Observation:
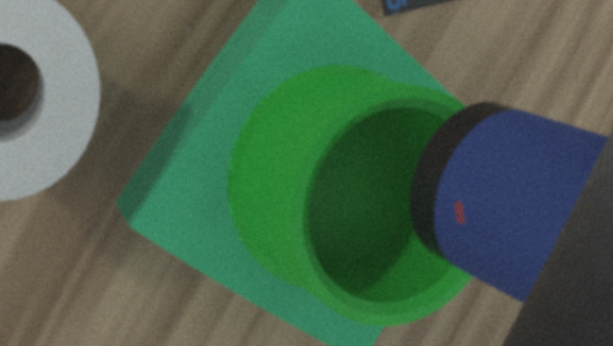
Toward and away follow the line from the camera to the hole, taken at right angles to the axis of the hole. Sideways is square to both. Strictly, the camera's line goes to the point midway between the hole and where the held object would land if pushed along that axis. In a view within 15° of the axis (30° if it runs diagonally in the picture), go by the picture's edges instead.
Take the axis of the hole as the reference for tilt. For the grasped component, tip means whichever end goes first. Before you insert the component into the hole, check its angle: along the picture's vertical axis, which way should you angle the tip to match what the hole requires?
Down
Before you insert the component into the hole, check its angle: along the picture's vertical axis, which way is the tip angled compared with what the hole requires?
Up
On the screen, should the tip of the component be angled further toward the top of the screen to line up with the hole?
No
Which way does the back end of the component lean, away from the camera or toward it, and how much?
Away from the camera, 8.4 degrees.
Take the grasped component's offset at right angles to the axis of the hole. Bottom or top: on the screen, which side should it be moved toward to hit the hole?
bottom
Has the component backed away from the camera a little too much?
Yes
